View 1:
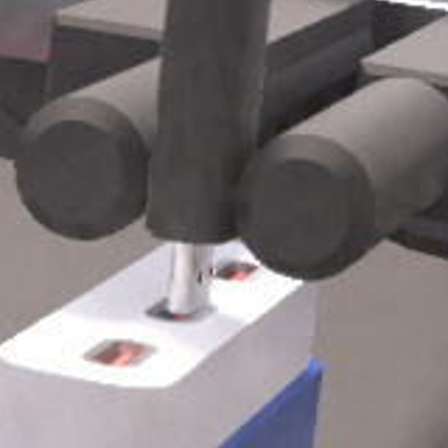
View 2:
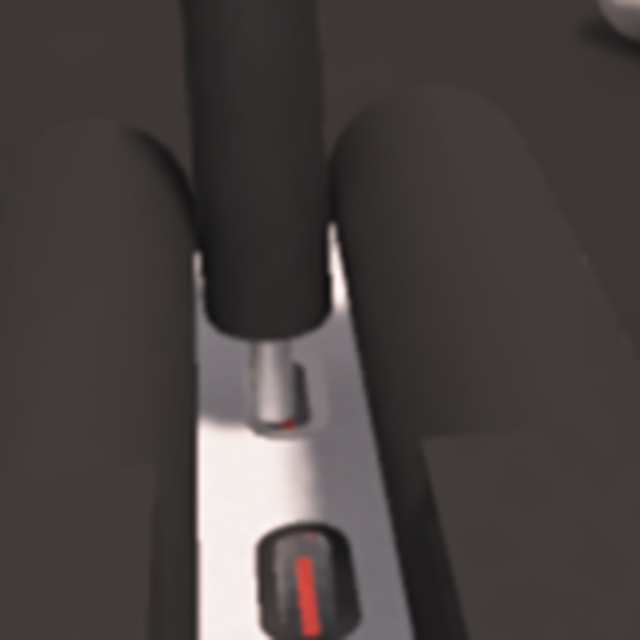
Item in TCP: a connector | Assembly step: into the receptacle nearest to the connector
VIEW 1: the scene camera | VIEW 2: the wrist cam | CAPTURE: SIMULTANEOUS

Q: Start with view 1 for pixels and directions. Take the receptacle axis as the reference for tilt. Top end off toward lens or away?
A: away

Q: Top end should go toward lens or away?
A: toward

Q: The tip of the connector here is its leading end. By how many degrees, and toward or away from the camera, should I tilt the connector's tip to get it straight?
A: 3.0 degrees, away from the camera.

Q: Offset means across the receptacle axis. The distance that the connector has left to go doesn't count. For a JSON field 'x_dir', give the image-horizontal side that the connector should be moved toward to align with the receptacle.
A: left

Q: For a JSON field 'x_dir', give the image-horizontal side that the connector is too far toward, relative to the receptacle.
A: right

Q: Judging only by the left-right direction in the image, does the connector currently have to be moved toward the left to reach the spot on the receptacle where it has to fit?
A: Yes
